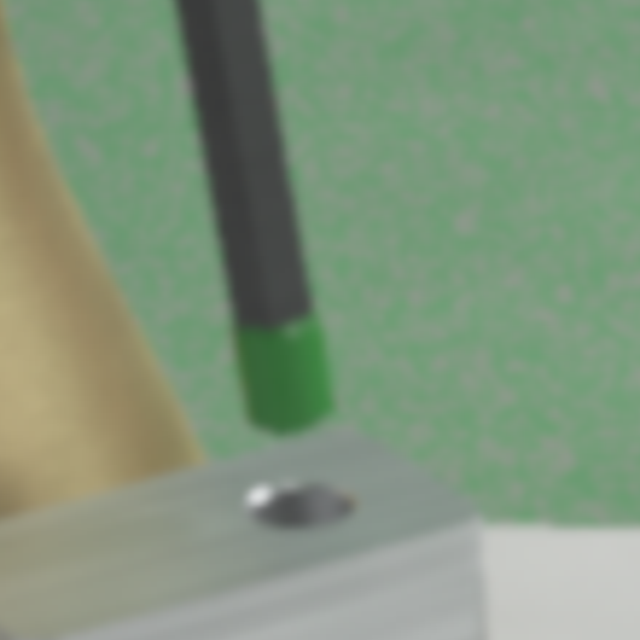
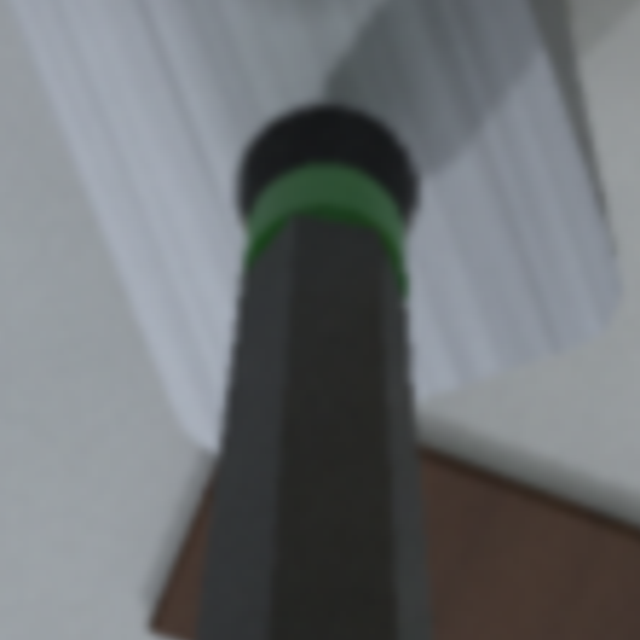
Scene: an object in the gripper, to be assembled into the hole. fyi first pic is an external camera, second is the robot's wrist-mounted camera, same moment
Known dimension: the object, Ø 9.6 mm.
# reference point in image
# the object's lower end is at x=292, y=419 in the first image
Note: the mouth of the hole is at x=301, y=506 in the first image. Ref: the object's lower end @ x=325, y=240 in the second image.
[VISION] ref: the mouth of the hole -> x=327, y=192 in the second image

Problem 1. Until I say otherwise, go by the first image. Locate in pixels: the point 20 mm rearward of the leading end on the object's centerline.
x=260, y=242
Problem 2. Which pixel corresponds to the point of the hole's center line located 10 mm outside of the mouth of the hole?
x=295, y=417
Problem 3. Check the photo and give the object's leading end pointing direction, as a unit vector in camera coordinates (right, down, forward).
[0.14, 0.88, 0.46]
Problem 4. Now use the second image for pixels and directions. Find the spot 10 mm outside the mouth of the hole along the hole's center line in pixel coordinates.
x=324, y=247
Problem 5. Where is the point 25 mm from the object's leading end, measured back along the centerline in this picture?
x=322, y=355
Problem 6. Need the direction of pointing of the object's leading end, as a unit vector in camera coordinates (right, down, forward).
[0.00, -0.32, 0.95]
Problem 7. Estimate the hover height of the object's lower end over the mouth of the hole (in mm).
10
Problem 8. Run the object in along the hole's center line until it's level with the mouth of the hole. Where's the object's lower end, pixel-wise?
x=327, y=186
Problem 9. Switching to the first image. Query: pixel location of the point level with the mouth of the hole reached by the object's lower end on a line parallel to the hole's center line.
x=297, y=506
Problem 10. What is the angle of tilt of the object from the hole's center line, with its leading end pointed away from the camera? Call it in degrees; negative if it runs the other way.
0
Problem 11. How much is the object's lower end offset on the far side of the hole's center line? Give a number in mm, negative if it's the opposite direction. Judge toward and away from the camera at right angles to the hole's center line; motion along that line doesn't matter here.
0
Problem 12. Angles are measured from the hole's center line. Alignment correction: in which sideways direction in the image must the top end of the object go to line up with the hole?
Right
